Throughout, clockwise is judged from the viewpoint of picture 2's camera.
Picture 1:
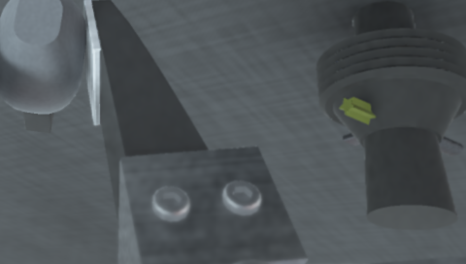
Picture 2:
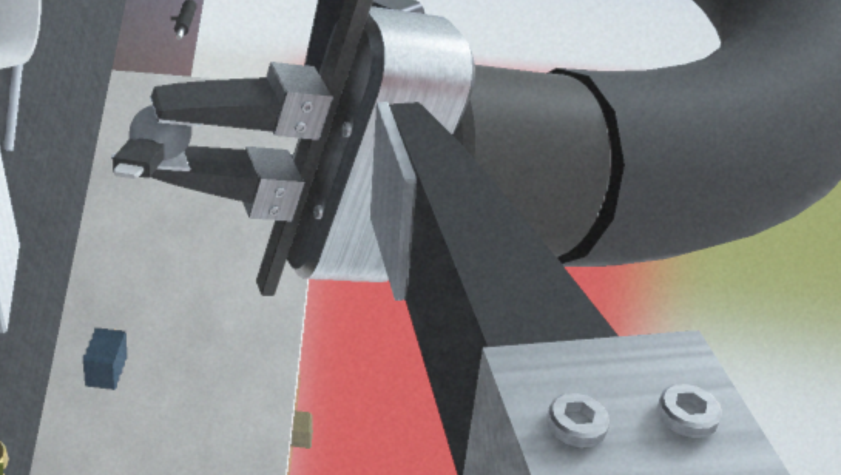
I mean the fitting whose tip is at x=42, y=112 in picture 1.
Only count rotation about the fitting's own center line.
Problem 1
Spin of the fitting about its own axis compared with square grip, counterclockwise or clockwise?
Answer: Counterclockwise
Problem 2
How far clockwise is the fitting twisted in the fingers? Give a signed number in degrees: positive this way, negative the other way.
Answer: -13
